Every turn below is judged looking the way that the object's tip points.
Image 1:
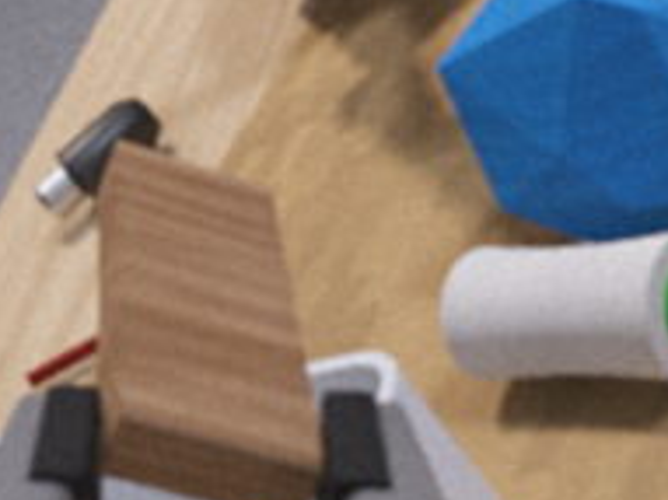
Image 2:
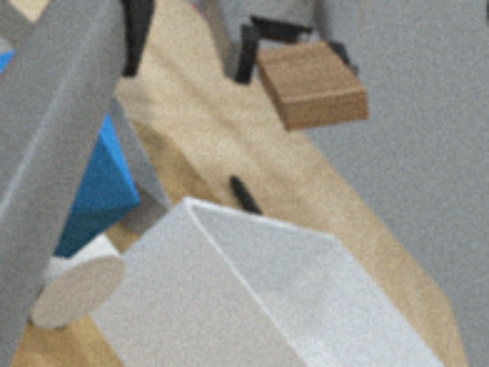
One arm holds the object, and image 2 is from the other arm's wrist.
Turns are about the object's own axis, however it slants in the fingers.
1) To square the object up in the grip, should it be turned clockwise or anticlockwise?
Anticlockwise

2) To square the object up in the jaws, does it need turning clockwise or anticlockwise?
Anticlockwise
